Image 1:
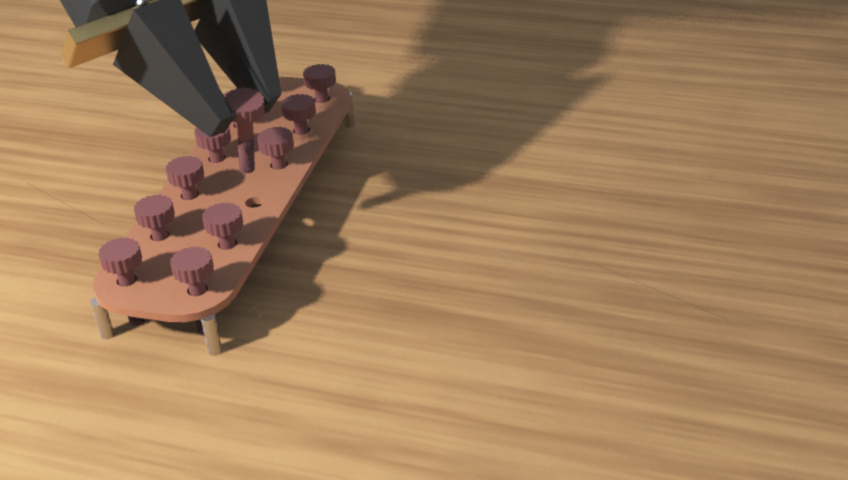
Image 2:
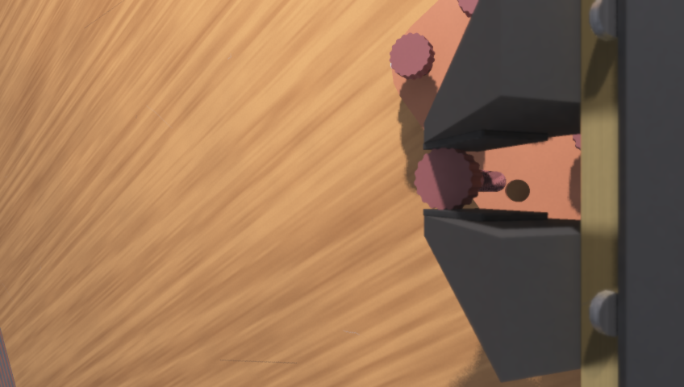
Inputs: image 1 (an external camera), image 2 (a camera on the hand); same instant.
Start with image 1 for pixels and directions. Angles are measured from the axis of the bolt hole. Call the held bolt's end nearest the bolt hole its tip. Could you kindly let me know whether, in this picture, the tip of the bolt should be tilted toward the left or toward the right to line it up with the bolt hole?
The tip should be tilted toward the right.

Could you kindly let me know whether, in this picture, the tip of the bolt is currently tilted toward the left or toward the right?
The tip is tilted toward the left.

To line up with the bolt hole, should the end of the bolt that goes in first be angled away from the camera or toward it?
toward

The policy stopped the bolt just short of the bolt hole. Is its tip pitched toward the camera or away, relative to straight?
Its tip is pitched away from the camera.

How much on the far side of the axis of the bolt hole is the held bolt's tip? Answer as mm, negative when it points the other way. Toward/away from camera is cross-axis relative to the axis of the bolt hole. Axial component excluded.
-4.4
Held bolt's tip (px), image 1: (247, 168)
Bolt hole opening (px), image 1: (254, 202)
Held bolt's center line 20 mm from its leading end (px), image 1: (245, 128)
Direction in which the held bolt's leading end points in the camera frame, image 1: [-0.08, 0.70, 0.71]
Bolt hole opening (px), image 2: (517, 190)
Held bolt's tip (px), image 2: (496, 181)
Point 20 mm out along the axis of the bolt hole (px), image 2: (508, 191)
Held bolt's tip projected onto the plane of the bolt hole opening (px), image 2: (505, 182)
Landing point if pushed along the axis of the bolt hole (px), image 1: (253, 208)

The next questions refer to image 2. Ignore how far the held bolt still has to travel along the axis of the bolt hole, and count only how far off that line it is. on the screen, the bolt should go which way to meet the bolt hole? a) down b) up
a

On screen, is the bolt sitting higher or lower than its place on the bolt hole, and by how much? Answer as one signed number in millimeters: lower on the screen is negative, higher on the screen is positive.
+2.7 mm
